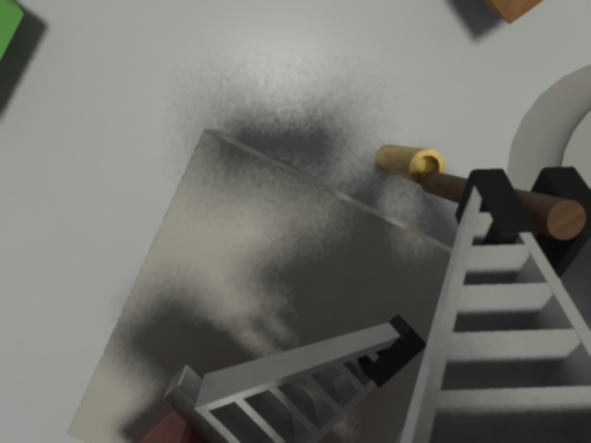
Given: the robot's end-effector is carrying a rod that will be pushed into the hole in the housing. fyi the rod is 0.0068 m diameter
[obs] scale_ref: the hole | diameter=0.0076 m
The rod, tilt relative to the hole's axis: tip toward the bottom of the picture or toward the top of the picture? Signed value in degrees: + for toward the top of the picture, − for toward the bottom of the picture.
-1
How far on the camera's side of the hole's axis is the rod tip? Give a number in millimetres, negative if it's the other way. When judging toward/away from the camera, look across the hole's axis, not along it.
-1.8
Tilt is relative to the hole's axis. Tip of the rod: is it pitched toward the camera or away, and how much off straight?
Toward, 2°
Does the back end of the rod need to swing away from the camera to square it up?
No
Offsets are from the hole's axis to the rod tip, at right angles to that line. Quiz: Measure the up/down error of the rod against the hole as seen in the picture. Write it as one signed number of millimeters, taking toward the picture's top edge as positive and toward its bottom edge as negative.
-3.9 mm
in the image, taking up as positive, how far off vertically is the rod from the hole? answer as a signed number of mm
-3.9 mm
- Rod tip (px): (431, 182)
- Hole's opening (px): (427, 167)
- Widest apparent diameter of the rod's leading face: 23 px
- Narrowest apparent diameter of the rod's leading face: 21 px
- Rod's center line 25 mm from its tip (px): (469, 192)
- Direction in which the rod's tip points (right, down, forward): [-0.07, -0.19, 0.98]
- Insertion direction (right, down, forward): [-0.03, -0.20, 0.98]
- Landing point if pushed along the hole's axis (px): (428, 181)
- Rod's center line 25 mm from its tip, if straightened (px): (464, 193)
